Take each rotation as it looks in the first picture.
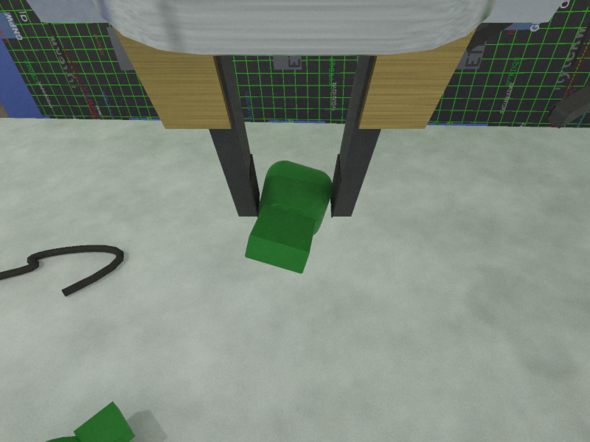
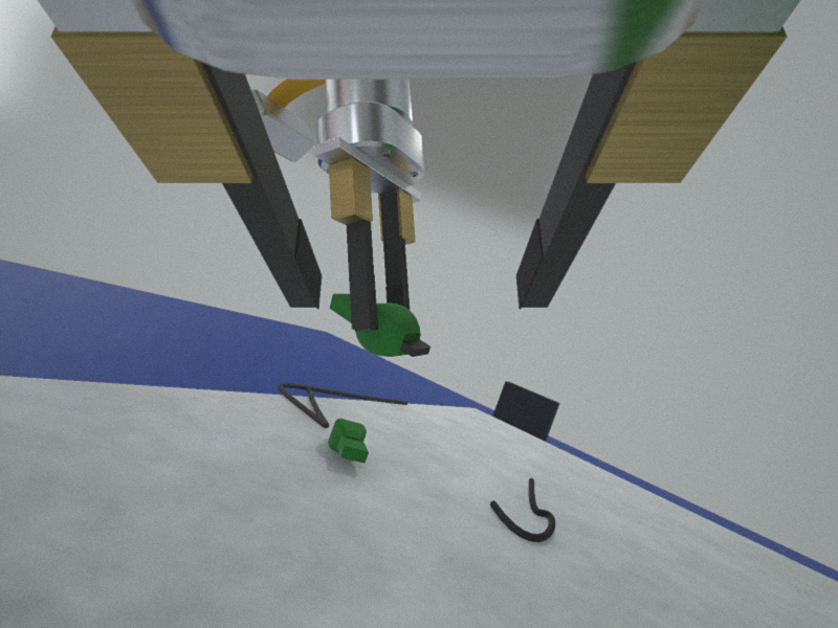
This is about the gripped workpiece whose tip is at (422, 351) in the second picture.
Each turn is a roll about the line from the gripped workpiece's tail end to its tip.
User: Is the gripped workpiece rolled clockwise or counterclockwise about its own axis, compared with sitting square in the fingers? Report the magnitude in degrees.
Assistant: clockwise, 14 deg
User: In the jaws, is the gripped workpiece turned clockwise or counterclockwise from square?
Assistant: clockwise
